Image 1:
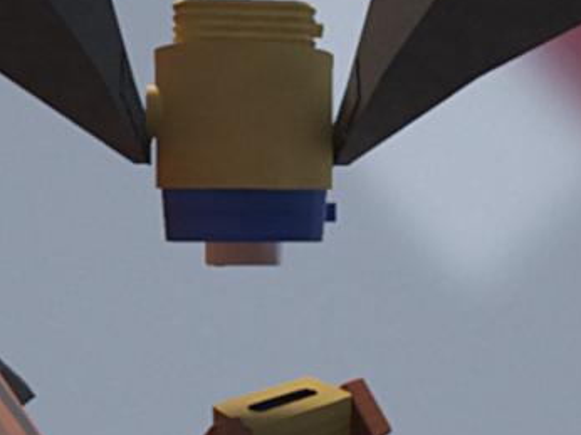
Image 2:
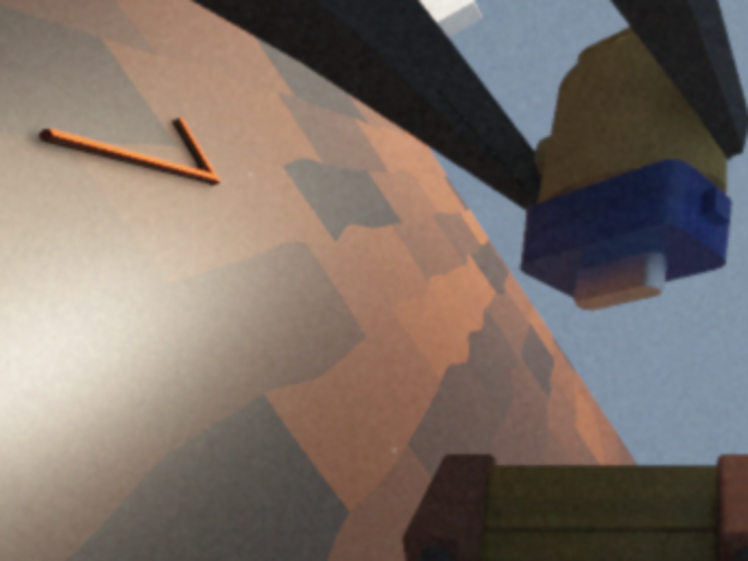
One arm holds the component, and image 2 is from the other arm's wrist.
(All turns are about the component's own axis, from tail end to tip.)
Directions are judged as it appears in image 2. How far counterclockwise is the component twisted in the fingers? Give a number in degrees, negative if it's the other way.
0
